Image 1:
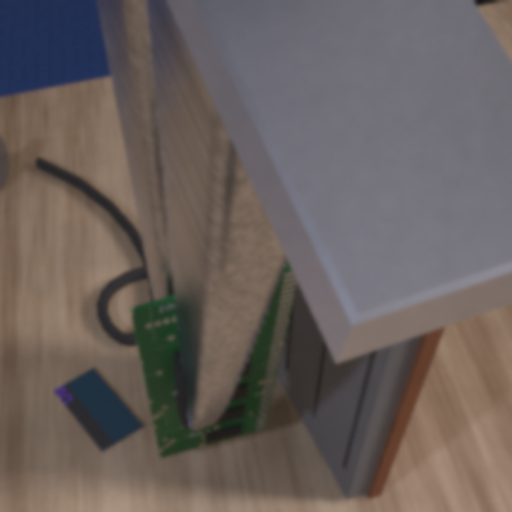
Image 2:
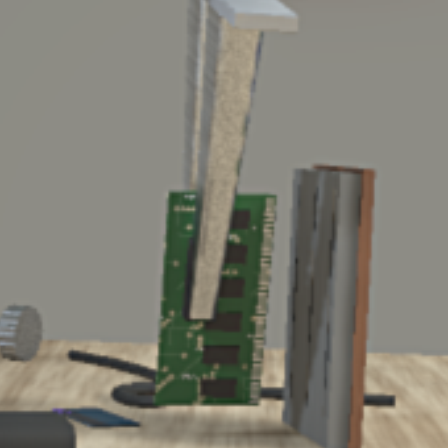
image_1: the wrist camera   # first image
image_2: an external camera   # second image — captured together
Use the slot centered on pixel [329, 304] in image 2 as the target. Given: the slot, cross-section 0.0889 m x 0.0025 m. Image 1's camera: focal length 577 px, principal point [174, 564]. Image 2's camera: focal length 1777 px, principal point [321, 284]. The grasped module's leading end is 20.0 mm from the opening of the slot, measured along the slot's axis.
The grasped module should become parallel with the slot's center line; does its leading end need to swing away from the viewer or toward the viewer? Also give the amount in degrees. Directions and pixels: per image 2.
Away, 4°

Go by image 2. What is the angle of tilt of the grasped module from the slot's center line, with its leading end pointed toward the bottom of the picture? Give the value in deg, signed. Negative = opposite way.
0

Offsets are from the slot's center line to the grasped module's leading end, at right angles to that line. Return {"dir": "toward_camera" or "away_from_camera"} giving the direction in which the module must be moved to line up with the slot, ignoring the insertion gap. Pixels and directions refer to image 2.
{"dir": "toward_camera"}

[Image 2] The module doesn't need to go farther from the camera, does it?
No, it doesn't.

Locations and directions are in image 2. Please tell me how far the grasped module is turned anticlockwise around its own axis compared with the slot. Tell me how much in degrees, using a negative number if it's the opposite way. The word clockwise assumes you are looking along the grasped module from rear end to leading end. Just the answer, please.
-14

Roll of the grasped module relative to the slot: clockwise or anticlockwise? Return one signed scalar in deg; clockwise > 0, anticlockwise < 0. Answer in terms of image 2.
+14

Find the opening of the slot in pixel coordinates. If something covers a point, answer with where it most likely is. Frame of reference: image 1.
[366, 380]

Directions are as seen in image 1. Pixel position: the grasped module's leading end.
[278, 364]

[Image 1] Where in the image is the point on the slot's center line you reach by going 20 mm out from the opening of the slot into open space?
[303, 402]

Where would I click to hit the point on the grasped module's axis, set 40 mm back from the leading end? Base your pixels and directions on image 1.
[154, 399]

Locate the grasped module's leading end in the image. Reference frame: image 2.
[267, 302]

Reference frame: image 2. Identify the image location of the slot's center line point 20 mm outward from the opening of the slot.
[279, 302]

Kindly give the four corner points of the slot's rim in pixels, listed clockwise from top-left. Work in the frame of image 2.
[333, 192], [335, 192], [324, 415], [323, 413]

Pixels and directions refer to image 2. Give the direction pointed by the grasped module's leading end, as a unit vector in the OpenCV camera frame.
[0.98, 0.03, 0.20]

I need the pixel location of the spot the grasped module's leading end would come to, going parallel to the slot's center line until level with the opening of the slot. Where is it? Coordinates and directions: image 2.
[316, 303]

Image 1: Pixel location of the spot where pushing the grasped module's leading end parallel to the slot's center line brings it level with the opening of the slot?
[338, 344]
